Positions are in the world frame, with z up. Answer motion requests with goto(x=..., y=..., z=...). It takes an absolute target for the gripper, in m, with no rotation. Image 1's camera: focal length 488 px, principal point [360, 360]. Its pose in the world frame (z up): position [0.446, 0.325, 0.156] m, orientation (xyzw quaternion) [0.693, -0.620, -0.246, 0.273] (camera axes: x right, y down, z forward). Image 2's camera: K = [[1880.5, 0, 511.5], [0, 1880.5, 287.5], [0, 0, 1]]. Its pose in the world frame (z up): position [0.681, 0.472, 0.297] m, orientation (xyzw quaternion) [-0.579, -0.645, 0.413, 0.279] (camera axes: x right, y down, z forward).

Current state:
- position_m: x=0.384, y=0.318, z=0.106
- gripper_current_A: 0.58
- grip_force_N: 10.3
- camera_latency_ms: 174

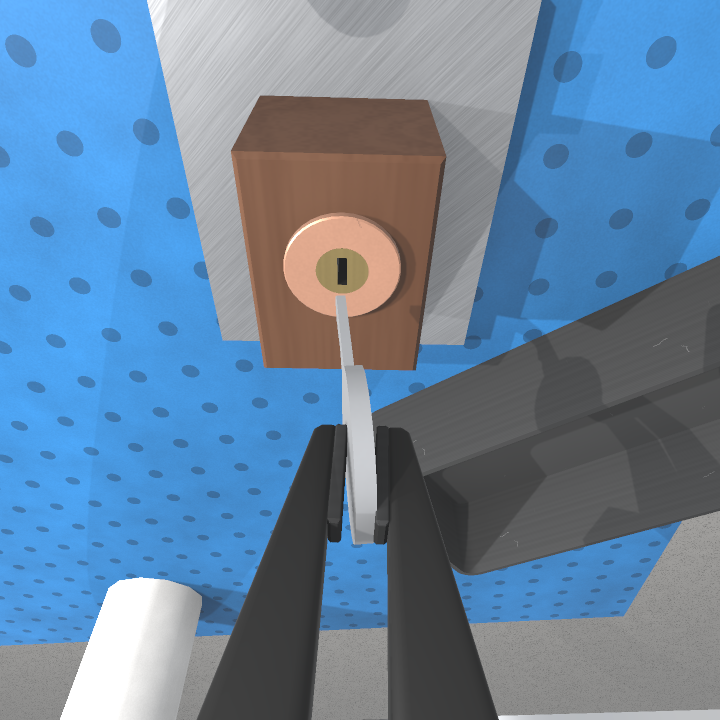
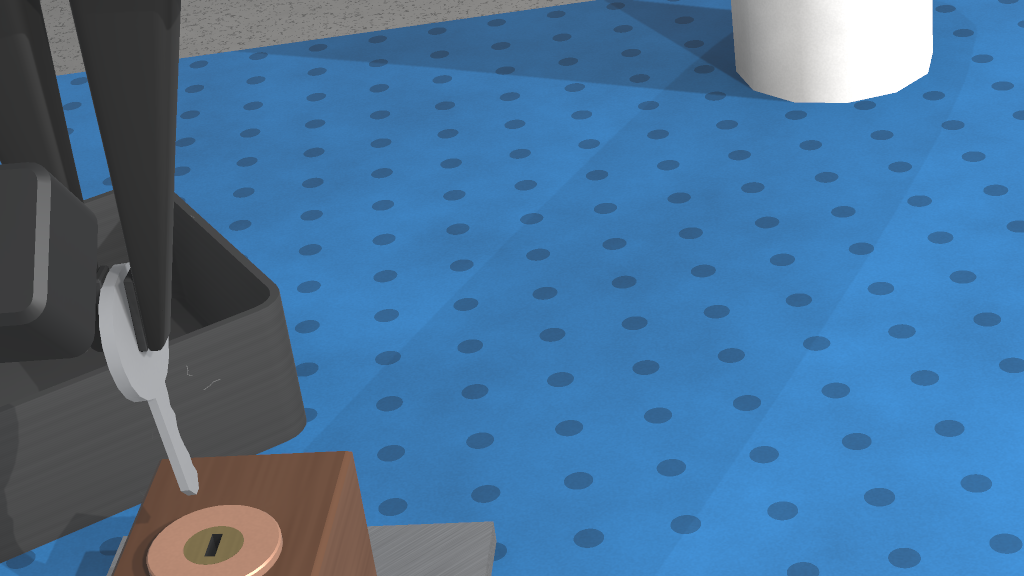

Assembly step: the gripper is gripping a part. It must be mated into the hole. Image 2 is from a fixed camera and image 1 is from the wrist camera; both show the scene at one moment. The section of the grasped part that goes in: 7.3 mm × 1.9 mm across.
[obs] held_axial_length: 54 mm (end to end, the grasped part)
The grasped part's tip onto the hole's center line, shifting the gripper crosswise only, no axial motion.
goto(x=0.380, y=0.318, z=0.106)
